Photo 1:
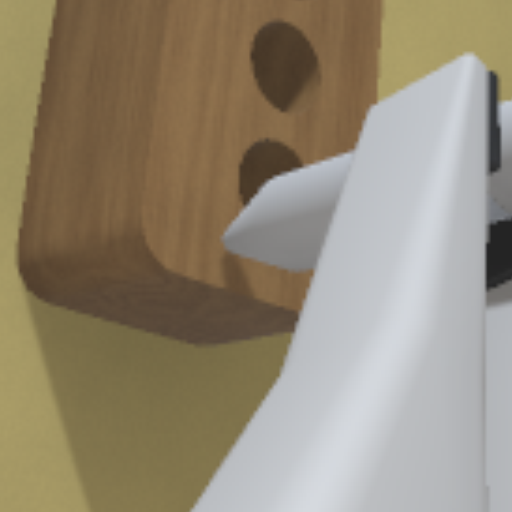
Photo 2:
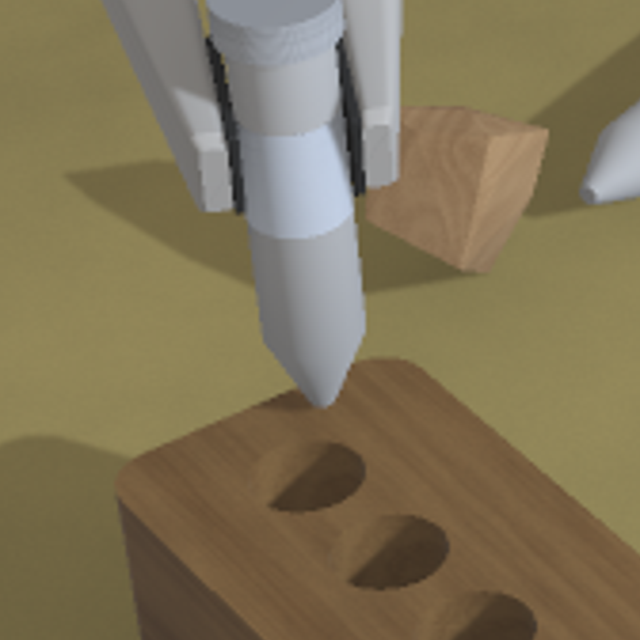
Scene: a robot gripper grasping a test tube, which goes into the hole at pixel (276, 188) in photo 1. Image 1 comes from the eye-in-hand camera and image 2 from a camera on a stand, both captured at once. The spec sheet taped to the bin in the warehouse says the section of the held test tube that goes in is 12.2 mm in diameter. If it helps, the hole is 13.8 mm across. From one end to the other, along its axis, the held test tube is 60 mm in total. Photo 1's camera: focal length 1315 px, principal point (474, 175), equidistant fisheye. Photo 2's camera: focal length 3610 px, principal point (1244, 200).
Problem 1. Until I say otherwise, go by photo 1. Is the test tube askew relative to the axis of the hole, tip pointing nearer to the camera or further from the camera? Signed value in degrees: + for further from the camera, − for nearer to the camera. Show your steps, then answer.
If it were straight, the test tube would be seen about 43° from end-on
It's seen about 45° from end-on
Its rear end leans 45 - 43 = 2° further from the camera, so its tip points nearer to the camera
=> -2
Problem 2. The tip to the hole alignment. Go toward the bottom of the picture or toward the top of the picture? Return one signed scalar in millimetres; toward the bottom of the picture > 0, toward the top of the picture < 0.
-5.3
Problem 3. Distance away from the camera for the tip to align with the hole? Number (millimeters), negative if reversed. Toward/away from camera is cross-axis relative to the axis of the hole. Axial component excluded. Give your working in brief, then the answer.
Photo 1: tip at (231, 241), hole at (276, 188)
Photo 2: tip at (322, 399), hole at (306, 476)
Let g be the gap along the axis, d the offset away from photo 1's camera, and s the offset downward in photo 1
s ≈ 5.3 mm
In photo 1 it looks -7.4 mm out along the axis: 0.71 g + 0.7 d - 0.01 s = -7.4
In photo 2 it looks 9.1 mm out along the axis: 0.79 g - 0.49 d + 0.37 s = 9.1
Solving: g = 1.6 mm, d = -12.1 mm
=> 12.1
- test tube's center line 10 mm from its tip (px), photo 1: (285, 225)
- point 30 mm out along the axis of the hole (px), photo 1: (444, 141)
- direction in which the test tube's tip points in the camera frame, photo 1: [-0.79, 0.23, 0.56]
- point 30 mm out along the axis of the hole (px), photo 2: (280, 272)
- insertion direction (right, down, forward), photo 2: [-0.04, 0.83, 0.56]
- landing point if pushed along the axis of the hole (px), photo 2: (323, 409)
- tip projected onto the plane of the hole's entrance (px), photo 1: (223, 243)
